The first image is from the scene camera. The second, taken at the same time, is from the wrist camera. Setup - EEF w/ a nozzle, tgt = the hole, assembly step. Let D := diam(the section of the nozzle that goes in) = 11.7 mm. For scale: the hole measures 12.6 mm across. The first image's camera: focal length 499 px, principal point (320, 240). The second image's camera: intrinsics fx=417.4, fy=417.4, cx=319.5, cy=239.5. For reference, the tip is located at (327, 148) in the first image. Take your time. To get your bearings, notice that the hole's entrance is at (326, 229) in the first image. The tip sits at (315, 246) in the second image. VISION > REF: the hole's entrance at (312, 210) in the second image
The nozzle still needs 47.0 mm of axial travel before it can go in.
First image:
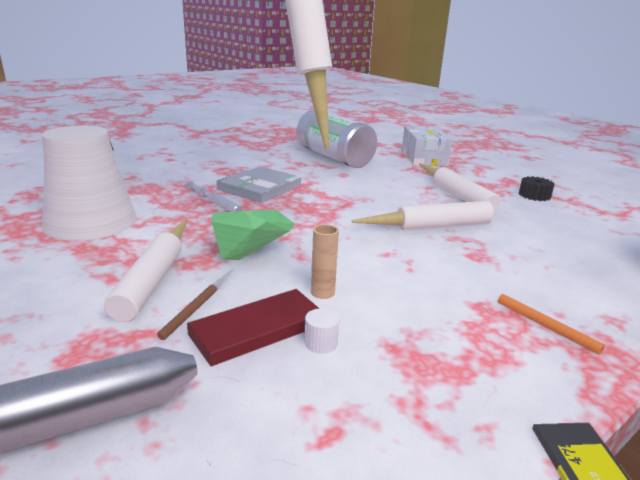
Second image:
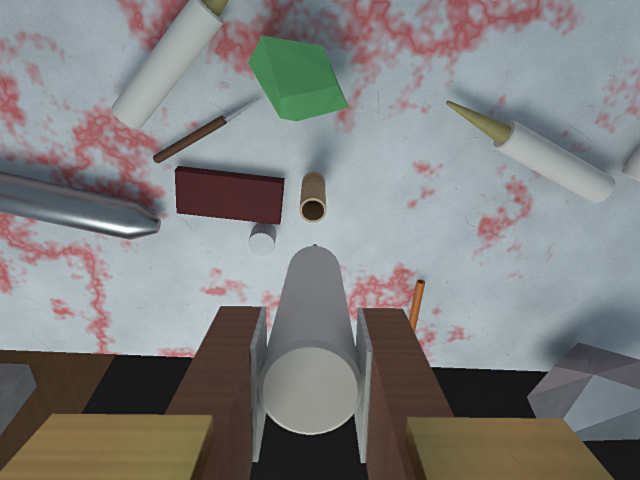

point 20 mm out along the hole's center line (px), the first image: (327, 197)
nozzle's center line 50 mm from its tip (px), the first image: (312, 54)
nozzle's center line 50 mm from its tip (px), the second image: (314, 277)
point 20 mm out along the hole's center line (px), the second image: (312, 226)
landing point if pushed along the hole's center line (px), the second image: (315, 204)
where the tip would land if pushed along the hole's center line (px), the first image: (323, 226)

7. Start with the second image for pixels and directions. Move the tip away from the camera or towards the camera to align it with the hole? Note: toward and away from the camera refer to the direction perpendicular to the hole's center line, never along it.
away

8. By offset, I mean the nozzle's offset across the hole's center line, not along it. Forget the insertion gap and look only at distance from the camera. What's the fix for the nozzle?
Move it away from the camera.

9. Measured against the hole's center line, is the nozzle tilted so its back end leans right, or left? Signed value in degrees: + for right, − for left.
0

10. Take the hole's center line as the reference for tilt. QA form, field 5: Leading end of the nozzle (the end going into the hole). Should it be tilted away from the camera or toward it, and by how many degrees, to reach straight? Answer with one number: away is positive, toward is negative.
-17°

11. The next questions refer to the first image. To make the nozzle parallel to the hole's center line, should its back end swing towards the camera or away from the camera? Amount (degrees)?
towards, 13°

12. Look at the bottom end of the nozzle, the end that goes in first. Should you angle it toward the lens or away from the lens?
away

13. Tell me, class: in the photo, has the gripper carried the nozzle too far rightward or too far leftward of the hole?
It has carried it too far leftward.

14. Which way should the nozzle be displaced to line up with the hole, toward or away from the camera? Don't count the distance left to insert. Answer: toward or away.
toward

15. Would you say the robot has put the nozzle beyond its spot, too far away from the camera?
Yes
